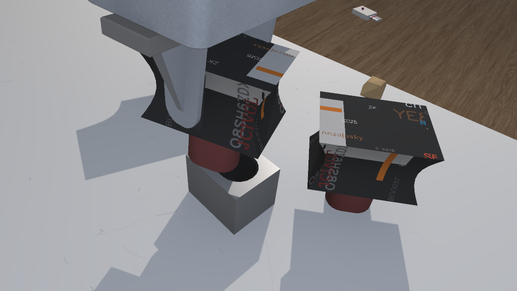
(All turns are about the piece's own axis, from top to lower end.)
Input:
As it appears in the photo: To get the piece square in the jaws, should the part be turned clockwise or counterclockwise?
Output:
Clockwise
